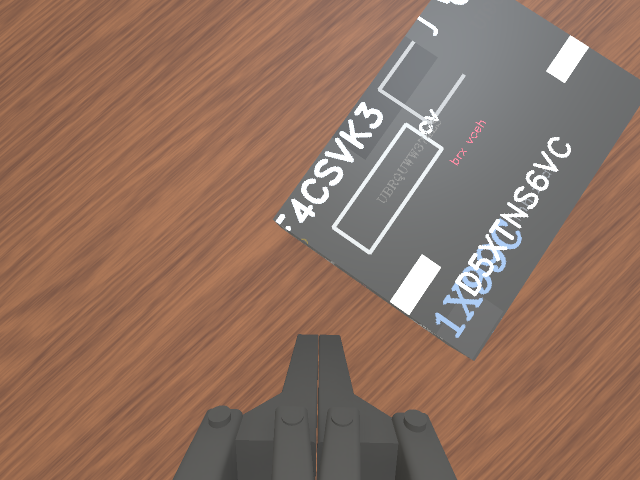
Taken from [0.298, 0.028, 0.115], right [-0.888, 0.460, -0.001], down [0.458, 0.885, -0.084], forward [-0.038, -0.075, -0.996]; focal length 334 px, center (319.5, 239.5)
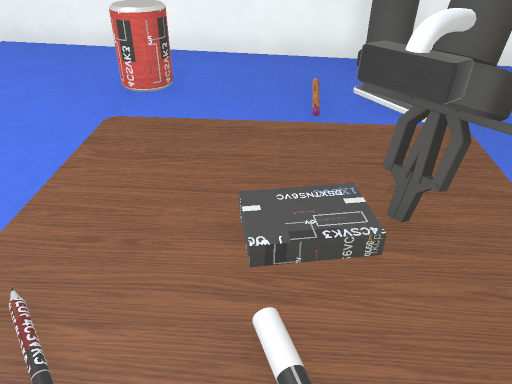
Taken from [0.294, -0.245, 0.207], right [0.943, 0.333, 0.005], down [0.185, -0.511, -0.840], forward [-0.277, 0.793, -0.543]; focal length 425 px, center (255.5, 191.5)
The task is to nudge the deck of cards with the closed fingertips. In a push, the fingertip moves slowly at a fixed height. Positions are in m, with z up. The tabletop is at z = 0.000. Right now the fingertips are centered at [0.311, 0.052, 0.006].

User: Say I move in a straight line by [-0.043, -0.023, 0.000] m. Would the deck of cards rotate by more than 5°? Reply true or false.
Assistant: false

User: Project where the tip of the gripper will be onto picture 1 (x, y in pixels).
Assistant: [403, 230]

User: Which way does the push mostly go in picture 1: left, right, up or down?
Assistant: up

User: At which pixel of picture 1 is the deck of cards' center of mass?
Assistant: [452, 162]
